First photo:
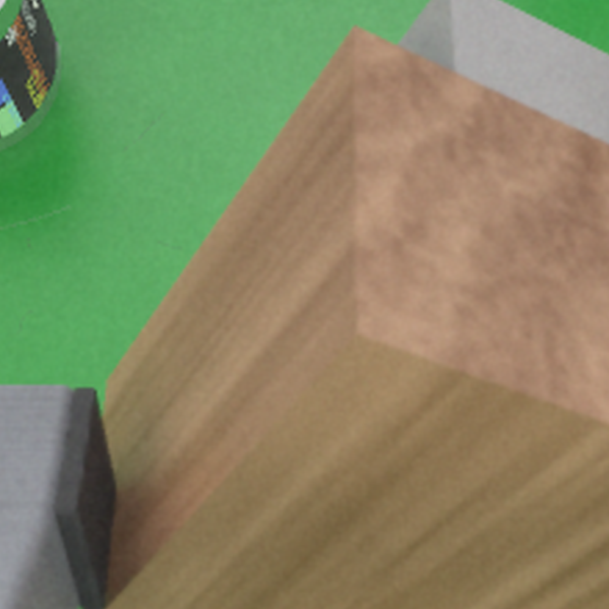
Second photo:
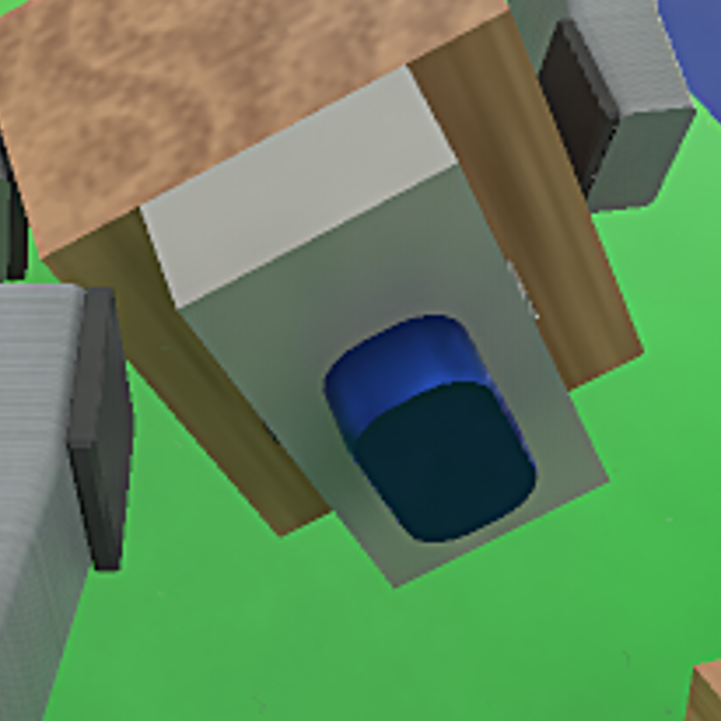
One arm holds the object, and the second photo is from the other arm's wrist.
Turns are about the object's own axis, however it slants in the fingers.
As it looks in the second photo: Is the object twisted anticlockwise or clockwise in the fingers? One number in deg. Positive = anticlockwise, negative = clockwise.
+30
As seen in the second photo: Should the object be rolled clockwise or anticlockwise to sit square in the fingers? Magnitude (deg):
clockwise, 30 degrees
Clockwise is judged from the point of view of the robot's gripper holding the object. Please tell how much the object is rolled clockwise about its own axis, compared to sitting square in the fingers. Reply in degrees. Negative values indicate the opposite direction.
+30
